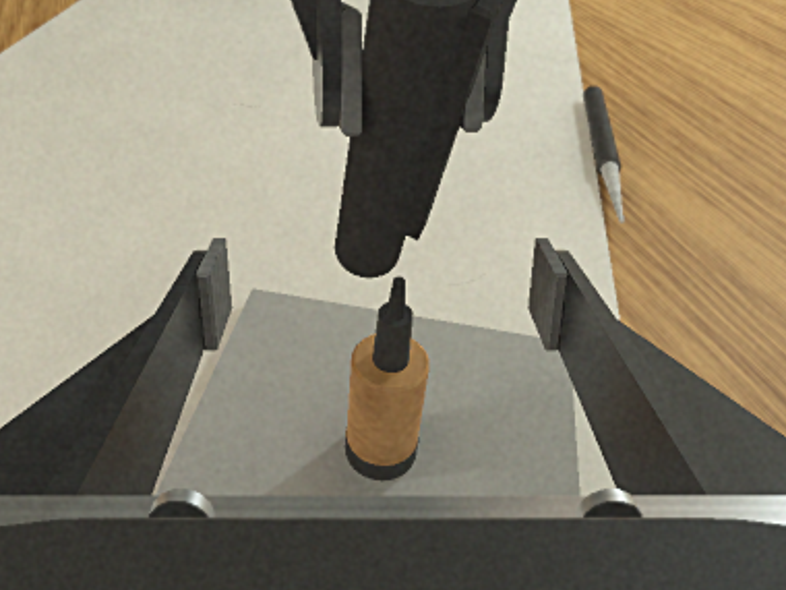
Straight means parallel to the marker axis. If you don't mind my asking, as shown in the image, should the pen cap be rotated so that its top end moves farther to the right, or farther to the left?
Its top end should move 5° farther to the left.
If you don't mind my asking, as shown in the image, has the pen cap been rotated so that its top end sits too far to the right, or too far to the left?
Its top end sits 5° too far to the right.
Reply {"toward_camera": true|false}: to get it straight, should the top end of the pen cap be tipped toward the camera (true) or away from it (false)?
{"toward_camera": false}
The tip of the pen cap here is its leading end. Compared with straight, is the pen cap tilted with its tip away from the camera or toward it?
It's tilted with its tip away from the camera.
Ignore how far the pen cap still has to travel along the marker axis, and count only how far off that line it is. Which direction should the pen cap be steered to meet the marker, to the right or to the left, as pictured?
It should be steered to the right.
